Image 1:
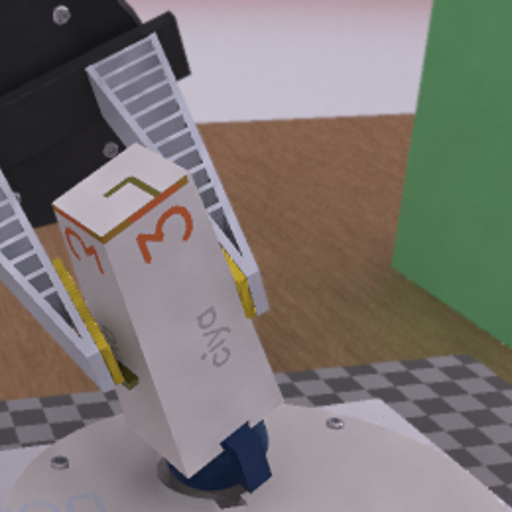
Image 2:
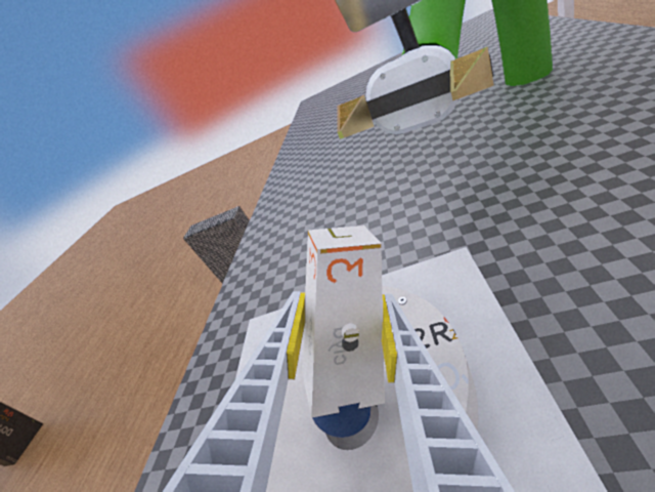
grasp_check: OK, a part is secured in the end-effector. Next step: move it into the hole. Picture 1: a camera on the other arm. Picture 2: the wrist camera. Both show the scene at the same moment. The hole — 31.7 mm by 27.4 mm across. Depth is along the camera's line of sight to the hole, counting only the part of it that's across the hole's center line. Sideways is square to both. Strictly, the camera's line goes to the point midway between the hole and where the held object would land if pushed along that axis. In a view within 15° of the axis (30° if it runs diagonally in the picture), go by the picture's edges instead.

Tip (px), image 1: [218, 450]
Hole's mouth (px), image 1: [207, 471]
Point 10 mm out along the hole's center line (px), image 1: [209, 438]
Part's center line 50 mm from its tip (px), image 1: [167, 315]
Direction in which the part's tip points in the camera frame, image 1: [0.32, 0.60, 0.73]
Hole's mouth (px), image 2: [350, 417]
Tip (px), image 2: [340, 411]
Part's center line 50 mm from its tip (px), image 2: [341, 319]
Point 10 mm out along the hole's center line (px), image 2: [342, 407]
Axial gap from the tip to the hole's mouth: 6.1 mm
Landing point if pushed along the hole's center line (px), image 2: [345, 417]
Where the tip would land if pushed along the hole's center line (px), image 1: [216, 470]

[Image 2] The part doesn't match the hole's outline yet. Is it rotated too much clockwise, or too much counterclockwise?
It's rotated too much counterclockwise.

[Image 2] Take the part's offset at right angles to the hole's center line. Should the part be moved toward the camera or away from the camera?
toward the camera

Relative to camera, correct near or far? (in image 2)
Near

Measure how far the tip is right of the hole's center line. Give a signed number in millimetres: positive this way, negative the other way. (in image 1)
2.4

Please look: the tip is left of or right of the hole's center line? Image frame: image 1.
Right
